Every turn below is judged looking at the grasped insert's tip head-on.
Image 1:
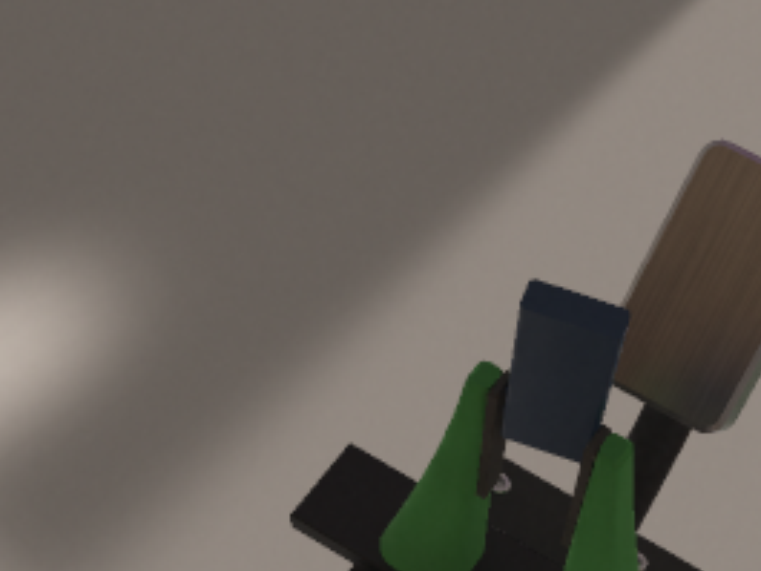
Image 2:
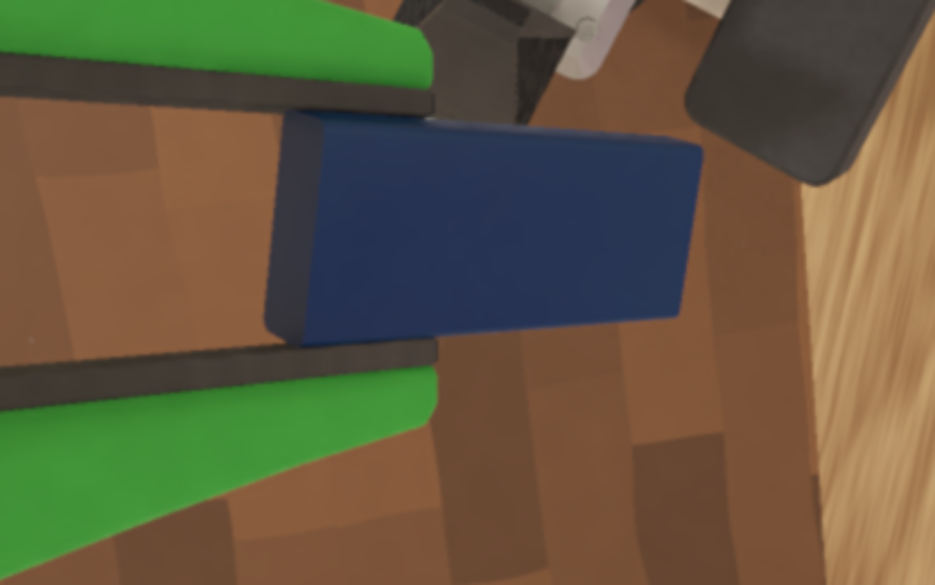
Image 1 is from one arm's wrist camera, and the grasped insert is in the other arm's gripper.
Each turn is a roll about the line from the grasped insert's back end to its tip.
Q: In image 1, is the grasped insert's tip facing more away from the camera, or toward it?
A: Toward
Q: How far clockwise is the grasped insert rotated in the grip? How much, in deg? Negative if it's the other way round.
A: -13
